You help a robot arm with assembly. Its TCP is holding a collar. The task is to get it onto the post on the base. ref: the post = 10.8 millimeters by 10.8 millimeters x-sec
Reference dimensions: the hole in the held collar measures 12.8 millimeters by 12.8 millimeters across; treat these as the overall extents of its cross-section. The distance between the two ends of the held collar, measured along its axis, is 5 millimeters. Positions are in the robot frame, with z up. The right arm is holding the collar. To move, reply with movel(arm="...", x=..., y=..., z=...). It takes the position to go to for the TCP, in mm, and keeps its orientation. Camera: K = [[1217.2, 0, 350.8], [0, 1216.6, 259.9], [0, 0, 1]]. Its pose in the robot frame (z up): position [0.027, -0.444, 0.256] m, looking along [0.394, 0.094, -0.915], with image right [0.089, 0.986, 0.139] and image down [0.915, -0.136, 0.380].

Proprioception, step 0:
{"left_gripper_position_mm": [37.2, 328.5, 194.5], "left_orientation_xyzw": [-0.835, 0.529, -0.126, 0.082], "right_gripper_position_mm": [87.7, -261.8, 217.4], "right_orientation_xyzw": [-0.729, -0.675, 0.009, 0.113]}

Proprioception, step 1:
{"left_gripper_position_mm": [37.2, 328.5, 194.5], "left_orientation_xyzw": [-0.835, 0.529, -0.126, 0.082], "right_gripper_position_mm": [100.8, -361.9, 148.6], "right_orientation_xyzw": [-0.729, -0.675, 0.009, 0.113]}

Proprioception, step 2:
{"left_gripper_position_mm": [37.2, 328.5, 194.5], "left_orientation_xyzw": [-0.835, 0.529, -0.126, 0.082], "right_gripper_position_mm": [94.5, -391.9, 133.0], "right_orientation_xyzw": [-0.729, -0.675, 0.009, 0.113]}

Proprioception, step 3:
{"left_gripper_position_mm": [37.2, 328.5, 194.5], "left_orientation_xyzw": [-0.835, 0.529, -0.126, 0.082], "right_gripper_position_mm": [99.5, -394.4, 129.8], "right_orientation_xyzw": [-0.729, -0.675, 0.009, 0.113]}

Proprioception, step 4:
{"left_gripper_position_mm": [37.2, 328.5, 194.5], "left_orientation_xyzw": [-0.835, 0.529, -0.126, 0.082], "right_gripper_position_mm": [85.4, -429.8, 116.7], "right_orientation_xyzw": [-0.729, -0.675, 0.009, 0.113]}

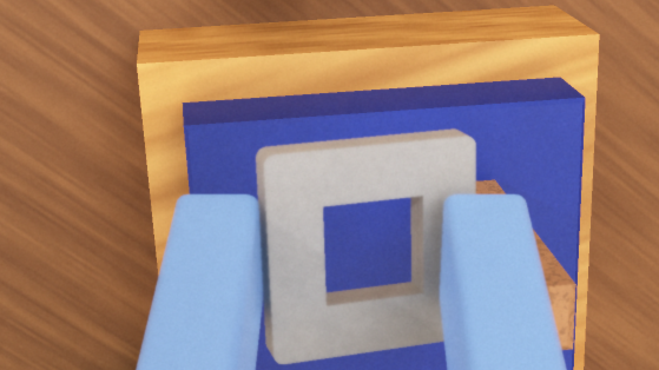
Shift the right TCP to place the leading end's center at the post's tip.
movel(arm="right", x=109.1, y=-402.6, z=100.9)

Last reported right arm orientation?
[-0.729, -0.675, 0.009, 0.113]
